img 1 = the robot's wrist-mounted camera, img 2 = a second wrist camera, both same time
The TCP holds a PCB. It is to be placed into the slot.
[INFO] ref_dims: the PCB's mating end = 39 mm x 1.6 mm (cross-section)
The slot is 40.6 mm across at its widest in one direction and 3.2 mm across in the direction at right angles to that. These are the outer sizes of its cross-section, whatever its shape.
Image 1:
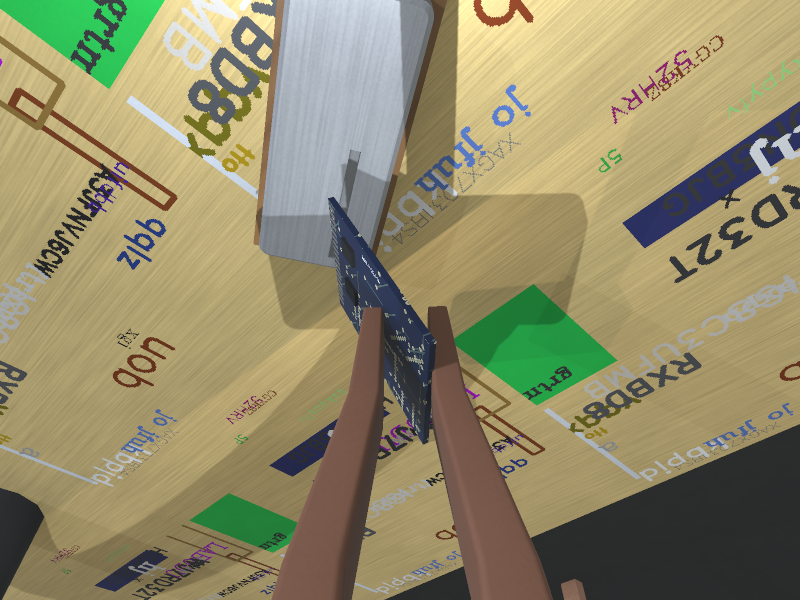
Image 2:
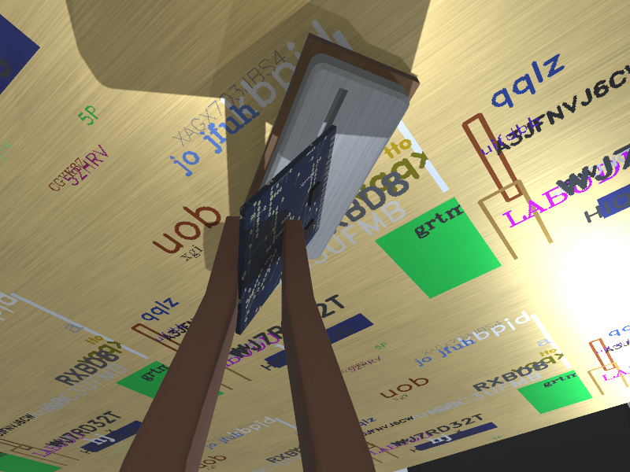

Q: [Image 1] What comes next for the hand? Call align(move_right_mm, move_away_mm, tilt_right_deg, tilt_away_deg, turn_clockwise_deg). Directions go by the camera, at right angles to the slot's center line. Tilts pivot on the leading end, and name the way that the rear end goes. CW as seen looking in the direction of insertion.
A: align(0.0, 0.7, -27, 0, 16)
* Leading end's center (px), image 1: (336, 254)
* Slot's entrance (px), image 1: (343, 208)
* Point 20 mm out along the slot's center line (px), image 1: (338, 243)
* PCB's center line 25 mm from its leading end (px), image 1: (373, 312)
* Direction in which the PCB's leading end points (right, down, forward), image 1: [-0.45, -0.64, 0.62]
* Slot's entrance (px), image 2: (320, 138)
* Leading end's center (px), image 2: (325, 181)
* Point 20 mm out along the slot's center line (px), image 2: (324, 168)
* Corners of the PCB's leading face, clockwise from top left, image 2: (332, 124), (337, 126), (318, 229), (314, 227)
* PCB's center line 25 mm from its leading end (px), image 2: (293, 217)
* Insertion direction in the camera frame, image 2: [-0.05, -0.68, 0.73]
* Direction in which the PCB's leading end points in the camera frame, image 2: [0.38, -0.52, 0.77]
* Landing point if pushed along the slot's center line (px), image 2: (320, 139)
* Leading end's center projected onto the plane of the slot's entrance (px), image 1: (343, 206)
